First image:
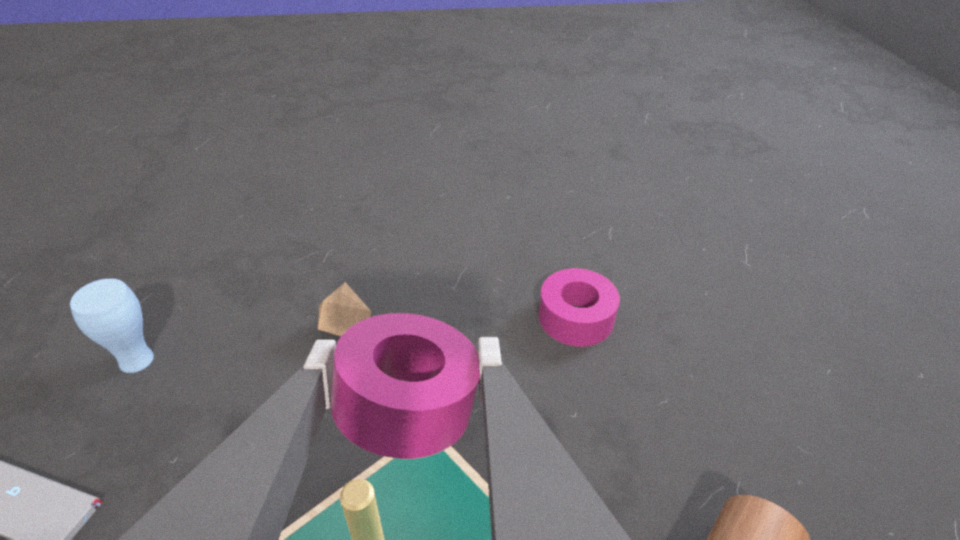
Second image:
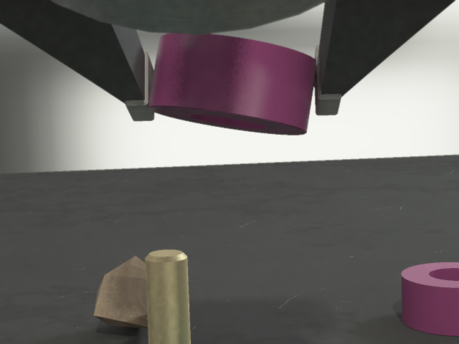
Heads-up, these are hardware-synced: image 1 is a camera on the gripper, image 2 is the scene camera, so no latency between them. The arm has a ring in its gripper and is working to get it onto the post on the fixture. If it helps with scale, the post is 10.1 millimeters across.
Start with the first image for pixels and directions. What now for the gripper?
Tilt the ring's back end 13 deg to the left and 7 deg toward the viewer, pivoting on its bottom. Shift the ring 17 mm to the left and 6 mm toward the viewer. Then push it straight on.
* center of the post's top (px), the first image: [356, 492]
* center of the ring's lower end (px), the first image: [401, 404]
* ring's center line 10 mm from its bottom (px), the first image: [406, 377]
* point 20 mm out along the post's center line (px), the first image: [347, 457]
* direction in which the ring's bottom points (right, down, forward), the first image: [-0.19, 0.84, 0.51]
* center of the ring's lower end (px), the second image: [227, 121]
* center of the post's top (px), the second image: [165, 253]
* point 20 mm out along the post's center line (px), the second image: [162, 169]
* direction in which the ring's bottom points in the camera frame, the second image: [-0.15, 0.99, -0.04]
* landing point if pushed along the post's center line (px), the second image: [231, 242]
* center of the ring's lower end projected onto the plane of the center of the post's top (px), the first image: [409, 460]

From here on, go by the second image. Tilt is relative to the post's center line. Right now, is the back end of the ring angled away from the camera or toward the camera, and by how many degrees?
Away from the camera, 10 degrees

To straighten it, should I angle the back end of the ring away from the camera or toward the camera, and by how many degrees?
Toward the camera, 10 degrees

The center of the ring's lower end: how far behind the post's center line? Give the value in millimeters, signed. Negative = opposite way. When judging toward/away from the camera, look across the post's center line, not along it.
+9

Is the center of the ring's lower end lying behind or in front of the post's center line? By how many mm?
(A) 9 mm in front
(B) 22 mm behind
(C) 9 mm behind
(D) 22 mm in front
C
